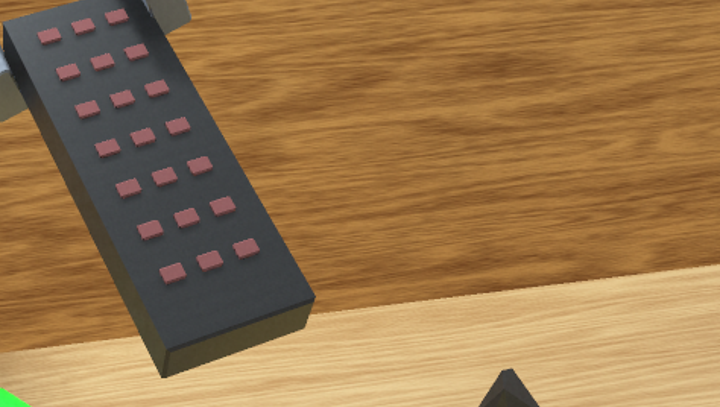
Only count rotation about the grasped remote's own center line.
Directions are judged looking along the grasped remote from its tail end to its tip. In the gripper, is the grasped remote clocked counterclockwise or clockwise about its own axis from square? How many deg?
Counterclockwise, 19 deg
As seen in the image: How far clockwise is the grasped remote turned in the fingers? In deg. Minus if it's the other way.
19
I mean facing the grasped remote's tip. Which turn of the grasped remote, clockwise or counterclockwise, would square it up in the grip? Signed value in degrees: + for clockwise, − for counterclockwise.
-19
